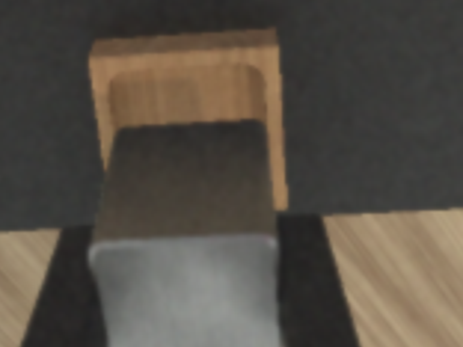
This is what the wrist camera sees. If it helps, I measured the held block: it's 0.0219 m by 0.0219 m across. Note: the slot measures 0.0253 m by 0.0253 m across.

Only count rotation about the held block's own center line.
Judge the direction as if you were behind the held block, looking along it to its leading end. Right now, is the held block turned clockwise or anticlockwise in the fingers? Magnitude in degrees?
0°

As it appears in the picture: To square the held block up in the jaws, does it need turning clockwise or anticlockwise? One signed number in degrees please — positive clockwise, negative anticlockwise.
0
